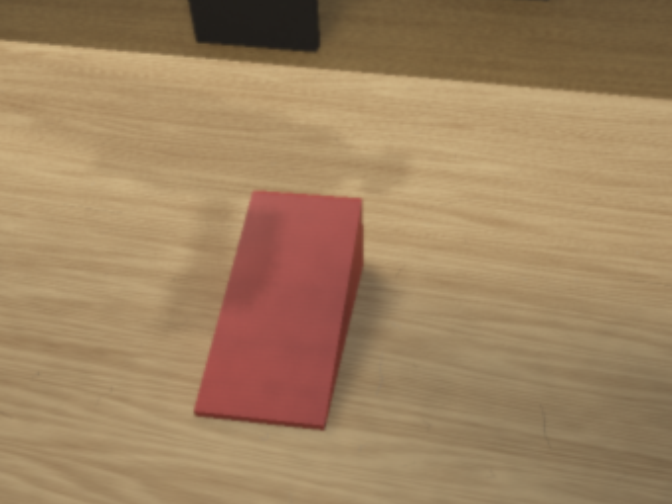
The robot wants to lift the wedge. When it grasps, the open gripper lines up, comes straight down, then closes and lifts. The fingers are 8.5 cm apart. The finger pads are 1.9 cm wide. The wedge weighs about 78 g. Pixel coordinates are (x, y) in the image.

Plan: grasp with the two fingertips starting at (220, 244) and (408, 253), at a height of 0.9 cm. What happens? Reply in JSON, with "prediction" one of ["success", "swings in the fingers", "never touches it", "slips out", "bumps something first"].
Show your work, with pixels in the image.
Way in: clear.
The fingers overlap it by 2.7 cm from their tips.
Width at the pads: 4.7 cm
Once gripped, the pads press on it head-on.
Weight: about 78 g
Center of mass: (294, 286), 3.0 cm horizontally from the middle of where it's gripped
The pads can hold that.
Answer: {"prediction": "success"}
